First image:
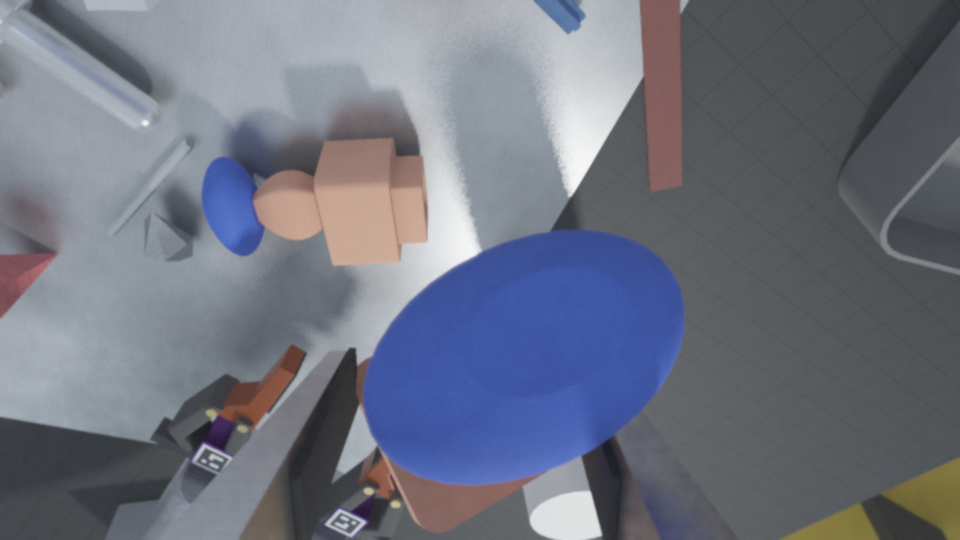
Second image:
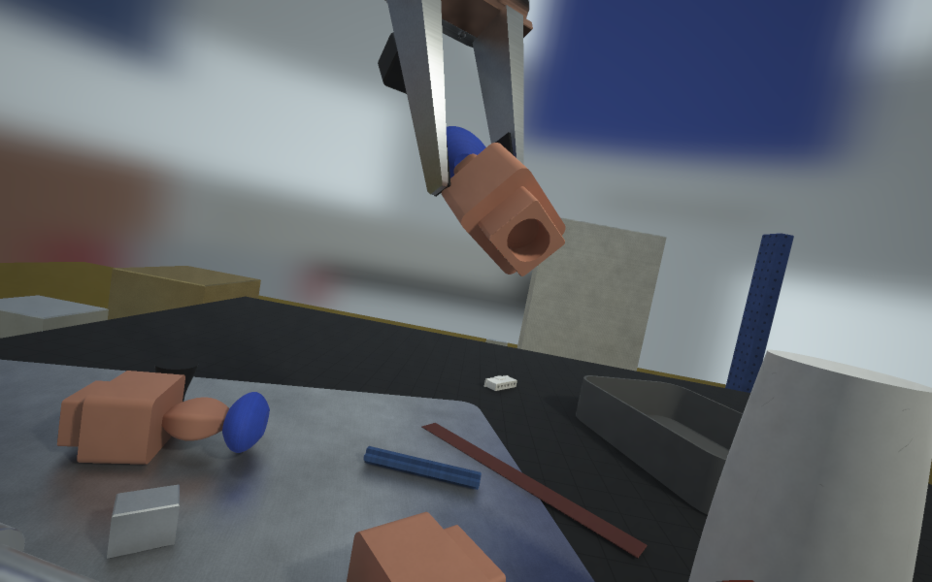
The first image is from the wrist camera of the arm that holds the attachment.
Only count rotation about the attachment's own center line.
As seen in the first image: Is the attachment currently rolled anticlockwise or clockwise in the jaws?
anticlockwise

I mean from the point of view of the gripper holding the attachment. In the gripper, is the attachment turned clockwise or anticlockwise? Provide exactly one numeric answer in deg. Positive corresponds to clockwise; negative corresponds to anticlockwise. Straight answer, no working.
-29

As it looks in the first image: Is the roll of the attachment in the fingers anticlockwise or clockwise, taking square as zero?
anticlockwise

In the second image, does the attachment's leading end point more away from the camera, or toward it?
toward

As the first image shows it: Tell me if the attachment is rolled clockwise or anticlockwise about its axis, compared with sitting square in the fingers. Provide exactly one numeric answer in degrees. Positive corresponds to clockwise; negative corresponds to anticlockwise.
-29
